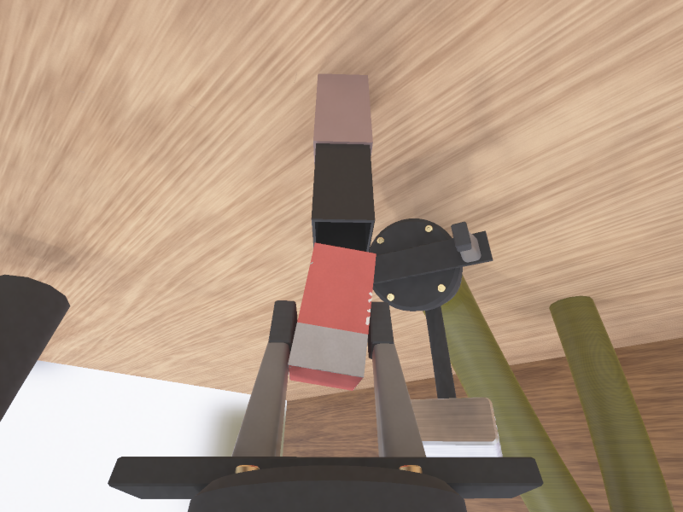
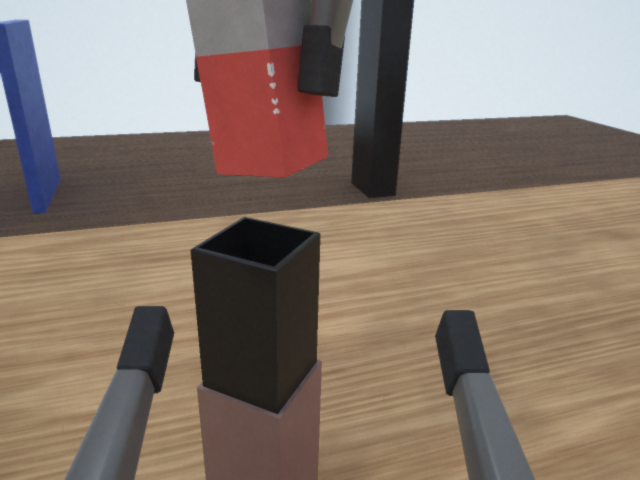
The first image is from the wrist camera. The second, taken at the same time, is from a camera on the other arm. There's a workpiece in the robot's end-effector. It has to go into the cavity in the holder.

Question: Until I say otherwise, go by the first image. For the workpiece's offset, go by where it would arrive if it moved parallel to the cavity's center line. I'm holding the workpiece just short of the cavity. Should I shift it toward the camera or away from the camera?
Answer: I should shift it away from the camera.
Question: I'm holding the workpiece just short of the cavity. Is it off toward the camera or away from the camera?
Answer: It's off toward the camera.
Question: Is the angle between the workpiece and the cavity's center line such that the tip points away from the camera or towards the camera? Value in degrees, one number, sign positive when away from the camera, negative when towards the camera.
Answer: 0.2
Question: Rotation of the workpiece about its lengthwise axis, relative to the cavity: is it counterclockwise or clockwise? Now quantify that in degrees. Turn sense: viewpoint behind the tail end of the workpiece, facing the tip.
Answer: Clockwise, 4.6°
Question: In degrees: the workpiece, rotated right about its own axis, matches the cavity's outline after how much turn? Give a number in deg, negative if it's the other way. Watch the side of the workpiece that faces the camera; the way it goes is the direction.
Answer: -4.6
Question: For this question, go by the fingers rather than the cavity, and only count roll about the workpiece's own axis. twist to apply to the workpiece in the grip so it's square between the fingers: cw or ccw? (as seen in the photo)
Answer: ccw
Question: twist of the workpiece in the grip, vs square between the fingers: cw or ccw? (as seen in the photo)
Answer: cw
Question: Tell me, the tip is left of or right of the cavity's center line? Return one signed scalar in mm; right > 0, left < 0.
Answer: 0
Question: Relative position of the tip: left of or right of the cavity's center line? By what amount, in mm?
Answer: 0 mm
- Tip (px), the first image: [342, 263]
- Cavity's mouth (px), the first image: [342, 238]
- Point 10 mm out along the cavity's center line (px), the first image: [342, 257]
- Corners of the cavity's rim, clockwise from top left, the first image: [314, 221], [371, 222], [366, 253], [316, 252]
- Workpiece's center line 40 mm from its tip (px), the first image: [325, 363]
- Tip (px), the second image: [273, 165]
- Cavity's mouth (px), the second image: [258, 240]
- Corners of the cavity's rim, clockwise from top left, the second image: [197, 247], [245, 218], [314, 233], [274, 266]
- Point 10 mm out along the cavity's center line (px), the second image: [257, 207]
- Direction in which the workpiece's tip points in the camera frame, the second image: [0.10, 0.92, 0.37]
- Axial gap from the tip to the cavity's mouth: 20 mm
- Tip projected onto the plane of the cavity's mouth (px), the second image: [274, 227]
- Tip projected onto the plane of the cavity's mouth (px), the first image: [342, 224]
